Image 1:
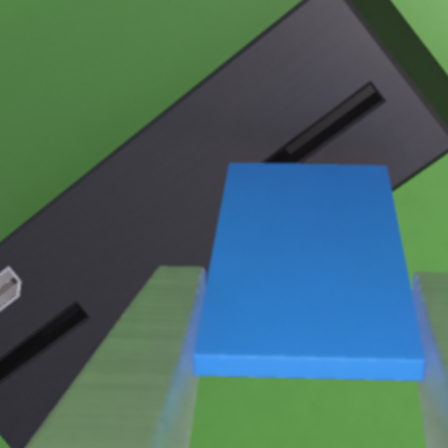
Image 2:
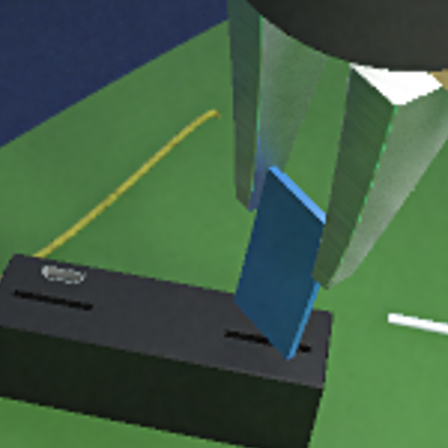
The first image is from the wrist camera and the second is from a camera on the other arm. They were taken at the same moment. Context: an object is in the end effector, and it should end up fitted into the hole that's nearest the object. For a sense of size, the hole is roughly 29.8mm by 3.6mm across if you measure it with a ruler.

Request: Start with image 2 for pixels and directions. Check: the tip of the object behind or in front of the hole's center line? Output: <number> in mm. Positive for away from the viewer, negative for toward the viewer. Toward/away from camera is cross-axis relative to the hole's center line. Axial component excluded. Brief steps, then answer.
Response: Image 2: tip at (263, 328), hole at (268, 340)
Image 1: tip at (307, 171), hole at (314, 138)
Let g be the gap along the axis, d the offset away from image 2's camera, and s the offset to the right in image 2
s ≈ -2.7 mm
In image 2 it looks 3.5 mm out along the axis: 0.73 g + 0.68 d = 3.5
In image 1 it looks 2.7 mm across the axis (right is positive): -0.97 d + 0.25 s = 2.7
Solving: g = 8.0 mm, d = -3.5 mm
=> -3.5
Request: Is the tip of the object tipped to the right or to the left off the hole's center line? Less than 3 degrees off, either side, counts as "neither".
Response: left
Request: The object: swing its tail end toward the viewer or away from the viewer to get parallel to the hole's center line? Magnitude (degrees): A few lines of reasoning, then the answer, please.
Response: If it were straight, the object would be seen about 47° from end-on
It's seen about 36° from end-on
Its tail end leans 47 - 36 = 11° toward the viewer, so its tip points away from the viewer
=> away, 11 degrees
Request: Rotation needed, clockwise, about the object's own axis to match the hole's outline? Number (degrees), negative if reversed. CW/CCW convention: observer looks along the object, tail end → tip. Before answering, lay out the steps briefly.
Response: Across its tip, its midline runs from (236, 299) to (290, 358)
Matched to the hole, that would run from (221, 318) to (304, 339)
So it's rolled about 40° clockwise
=> -40
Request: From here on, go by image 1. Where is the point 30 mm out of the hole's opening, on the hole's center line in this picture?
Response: (282, 180)
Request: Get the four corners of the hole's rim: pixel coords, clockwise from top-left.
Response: (251, 173), (369, 85), (381, 100), (262, 188)
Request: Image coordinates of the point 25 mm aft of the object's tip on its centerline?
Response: (308, 227)
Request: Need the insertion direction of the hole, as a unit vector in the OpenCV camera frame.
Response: [0.22, -0.24, 0.95]
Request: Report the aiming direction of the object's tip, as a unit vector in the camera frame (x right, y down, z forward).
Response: [0.03, -0.35, 0.94]
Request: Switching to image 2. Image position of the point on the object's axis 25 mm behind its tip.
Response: (276, 285)
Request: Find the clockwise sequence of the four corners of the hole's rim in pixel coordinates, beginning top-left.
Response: (228, 328), (310, 344), (309, 351), (226, 335)
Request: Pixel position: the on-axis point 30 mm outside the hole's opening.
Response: (280, 275)
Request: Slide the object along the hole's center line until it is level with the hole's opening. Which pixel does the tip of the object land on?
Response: (260, 345)
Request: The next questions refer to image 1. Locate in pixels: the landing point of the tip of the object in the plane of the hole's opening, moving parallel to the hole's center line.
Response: (315, 160)
